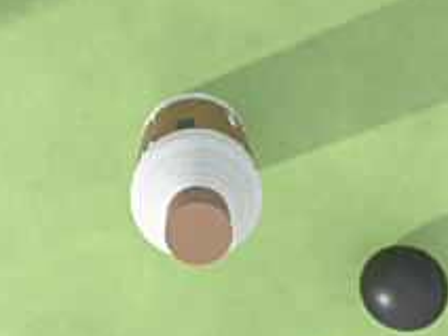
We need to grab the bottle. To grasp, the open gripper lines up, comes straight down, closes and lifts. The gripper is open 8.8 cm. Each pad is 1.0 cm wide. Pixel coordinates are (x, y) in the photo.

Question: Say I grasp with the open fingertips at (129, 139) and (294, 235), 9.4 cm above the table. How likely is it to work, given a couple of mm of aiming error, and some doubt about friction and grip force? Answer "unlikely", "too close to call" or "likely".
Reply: too close to call
